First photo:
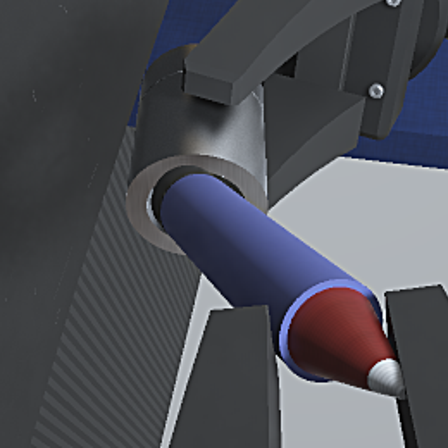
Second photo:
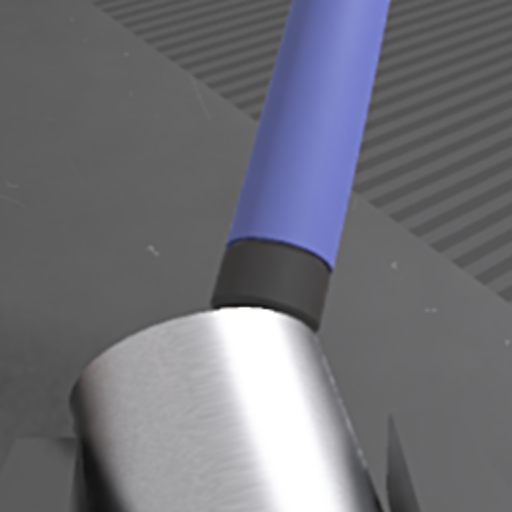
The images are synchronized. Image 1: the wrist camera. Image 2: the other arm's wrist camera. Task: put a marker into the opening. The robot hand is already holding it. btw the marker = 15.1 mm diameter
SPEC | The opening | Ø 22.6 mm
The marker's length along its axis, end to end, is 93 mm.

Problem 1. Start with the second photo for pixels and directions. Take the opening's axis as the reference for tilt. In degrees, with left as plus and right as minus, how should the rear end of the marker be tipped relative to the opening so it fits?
+31.0°
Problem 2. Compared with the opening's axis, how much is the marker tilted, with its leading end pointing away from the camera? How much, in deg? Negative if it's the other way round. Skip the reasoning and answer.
13.7
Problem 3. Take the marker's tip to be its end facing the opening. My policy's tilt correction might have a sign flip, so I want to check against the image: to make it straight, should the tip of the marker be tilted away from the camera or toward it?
The tip should be tilted toward the camera.
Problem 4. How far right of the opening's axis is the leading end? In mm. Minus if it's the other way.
10.6
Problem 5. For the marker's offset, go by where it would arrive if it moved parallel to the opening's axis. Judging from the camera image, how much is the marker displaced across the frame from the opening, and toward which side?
10.6 mm toward the right
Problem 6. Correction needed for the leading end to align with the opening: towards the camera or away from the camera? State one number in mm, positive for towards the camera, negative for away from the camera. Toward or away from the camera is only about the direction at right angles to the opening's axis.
4.3
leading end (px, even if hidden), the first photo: (185, 199)
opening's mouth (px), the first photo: (196, 208)
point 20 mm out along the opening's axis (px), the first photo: (194, 274)
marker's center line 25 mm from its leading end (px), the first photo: (221, 232)
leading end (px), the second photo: (262, 323)
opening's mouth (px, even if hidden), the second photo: (196, 387)
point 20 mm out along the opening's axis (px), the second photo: (162, 264)
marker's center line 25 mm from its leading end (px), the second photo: (303, 160)
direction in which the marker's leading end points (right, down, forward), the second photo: [-0.25, 0.85, -0.47]
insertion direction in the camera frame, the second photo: [0.26, 0.67, -0.70]
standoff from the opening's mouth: 8.8 mm
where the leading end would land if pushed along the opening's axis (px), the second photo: (281, 377)
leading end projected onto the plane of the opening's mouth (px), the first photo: (186, 171)
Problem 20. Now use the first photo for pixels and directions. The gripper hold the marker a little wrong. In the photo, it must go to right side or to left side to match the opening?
Right side
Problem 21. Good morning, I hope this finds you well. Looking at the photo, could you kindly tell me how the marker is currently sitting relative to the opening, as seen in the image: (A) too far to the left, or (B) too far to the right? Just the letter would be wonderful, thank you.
A
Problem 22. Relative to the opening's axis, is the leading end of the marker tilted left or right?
left
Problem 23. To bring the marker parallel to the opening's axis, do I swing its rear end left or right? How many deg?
16.4° left
